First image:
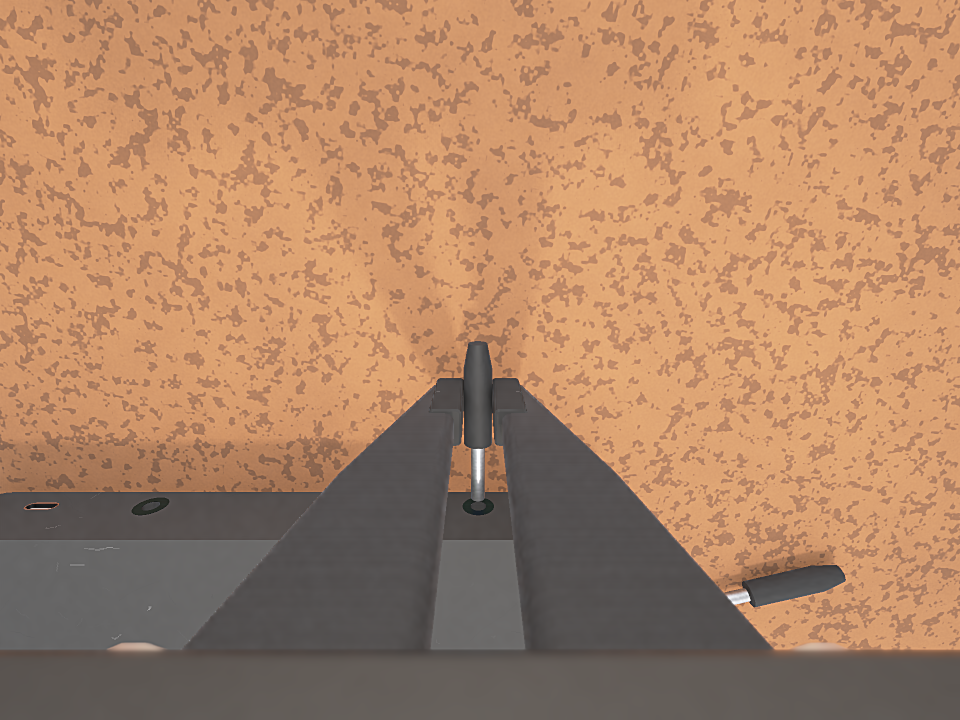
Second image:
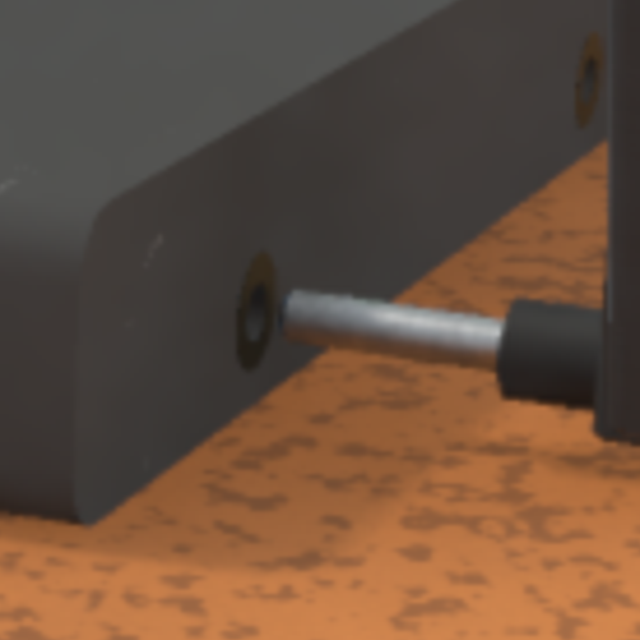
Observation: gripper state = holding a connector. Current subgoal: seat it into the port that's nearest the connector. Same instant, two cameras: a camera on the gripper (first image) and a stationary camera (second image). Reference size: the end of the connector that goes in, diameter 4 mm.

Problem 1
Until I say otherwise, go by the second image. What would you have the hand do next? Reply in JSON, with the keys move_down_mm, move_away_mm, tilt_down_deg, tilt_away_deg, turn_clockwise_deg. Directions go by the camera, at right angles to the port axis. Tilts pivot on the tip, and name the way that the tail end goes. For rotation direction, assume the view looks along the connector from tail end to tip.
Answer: {"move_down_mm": 0.1, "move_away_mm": -0.1, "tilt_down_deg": 0, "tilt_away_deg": 0, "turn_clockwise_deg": 0}

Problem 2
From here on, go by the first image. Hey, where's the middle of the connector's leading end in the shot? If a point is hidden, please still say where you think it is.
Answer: [477, 499]

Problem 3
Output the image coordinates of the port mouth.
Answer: [478, 506]

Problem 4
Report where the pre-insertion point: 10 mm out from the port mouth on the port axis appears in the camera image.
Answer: [478, 475]

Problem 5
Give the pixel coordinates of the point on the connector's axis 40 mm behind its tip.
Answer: [477, 368]

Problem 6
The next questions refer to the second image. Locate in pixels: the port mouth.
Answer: [256, 311]

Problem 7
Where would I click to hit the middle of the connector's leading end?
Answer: [284, 315]

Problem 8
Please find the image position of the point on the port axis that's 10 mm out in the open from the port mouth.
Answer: [381, 330]

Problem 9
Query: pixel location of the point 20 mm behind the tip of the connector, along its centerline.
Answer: [537, 351]

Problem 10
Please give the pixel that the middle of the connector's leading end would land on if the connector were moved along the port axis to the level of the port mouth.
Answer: [256, 310]

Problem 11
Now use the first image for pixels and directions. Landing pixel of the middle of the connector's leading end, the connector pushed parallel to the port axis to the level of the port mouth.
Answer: [477, 506]
